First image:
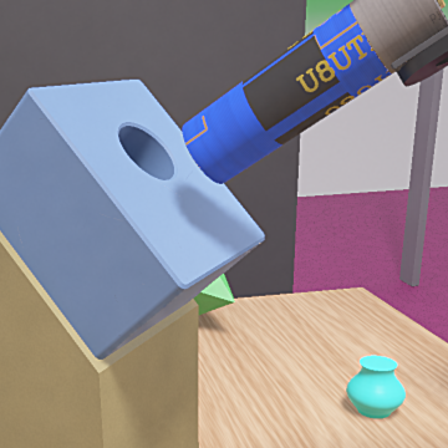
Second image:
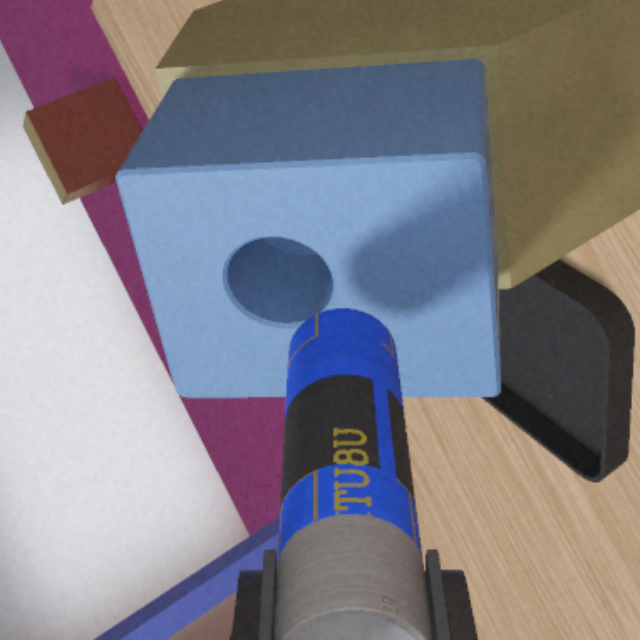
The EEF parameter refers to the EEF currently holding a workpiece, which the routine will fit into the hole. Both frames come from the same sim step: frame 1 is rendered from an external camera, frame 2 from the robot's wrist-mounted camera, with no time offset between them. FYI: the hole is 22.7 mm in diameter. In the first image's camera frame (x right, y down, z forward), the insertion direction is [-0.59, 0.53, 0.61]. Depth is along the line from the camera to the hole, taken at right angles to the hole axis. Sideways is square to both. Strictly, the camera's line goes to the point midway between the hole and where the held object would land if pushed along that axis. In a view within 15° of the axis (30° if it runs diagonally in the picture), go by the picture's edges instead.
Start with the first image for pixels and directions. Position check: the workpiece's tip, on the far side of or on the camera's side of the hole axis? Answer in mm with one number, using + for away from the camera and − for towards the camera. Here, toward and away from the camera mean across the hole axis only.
-8
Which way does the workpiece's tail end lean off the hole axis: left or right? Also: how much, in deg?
Right, 11°
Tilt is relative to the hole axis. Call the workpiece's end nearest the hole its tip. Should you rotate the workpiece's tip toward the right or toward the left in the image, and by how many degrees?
Toward the right, 11°
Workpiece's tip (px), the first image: [203, 154]
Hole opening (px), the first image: [148, 150]
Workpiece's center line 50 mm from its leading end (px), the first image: [357, 48]
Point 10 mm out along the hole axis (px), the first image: [168, 129]
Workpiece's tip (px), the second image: [342, 353]
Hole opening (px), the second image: [279, 283]
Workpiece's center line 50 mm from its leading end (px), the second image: [349, 550]
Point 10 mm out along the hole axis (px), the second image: [270, 314]
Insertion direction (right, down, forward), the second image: [0.14, -0.50, 0.86]
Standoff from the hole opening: 16 mm
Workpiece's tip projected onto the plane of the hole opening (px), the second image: [351, 300]
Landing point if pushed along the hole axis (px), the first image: [169, 188]
